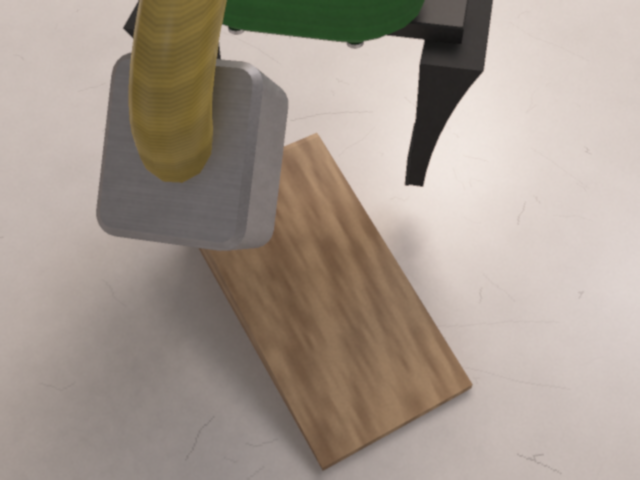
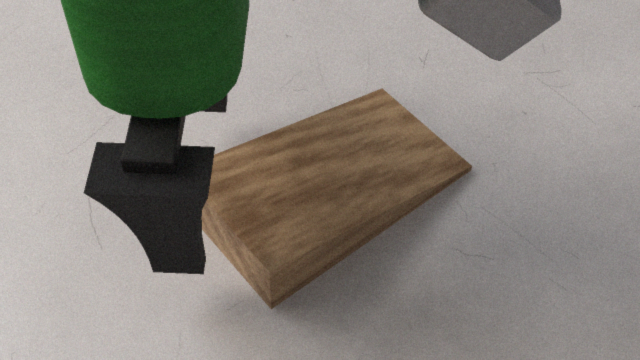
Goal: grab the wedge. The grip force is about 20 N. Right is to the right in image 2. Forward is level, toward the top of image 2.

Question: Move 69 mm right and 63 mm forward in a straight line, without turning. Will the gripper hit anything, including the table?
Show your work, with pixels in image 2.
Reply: Path of the gripper's tip: (193, 180) to (373, 62)
Height above the table: 19 mm to 19 mm
After 12 mm, a finger hits the wedge at (231, 228).
Answer: Yes.
